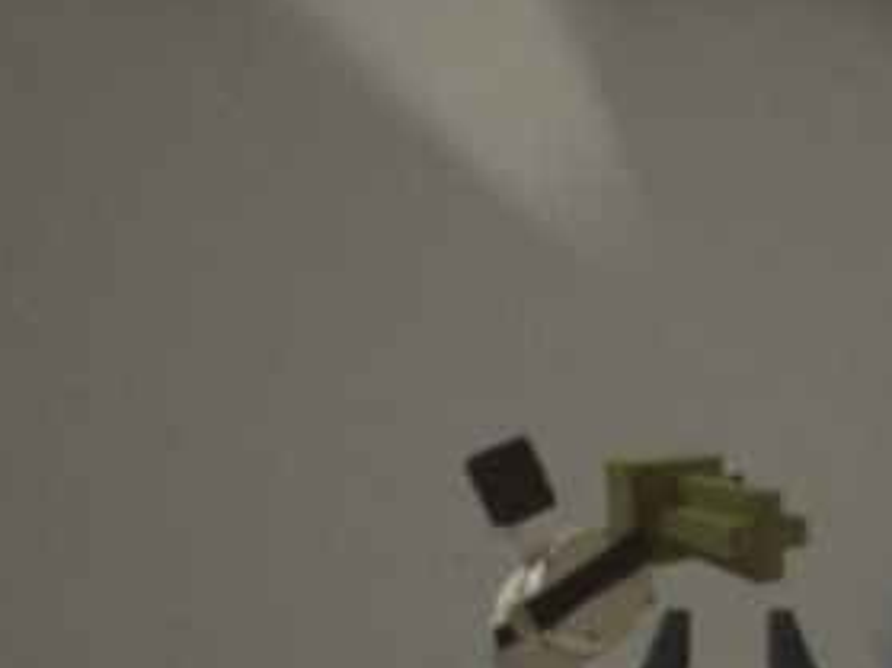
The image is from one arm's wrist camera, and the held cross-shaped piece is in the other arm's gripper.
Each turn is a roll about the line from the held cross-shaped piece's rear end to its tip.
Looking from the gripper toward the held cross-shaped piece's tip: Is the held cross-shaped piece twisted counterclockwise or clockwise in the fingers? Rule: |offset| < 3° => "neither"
Counterclockwise

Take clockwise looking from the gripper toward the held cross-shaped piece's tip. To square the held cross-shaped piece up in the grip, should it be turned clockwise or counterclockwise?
Clockwise

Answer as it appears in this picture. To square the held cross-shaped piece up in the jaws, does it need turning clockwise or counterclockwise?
Counterclockwise

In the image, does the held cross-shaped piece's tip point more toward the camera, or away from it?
Toward
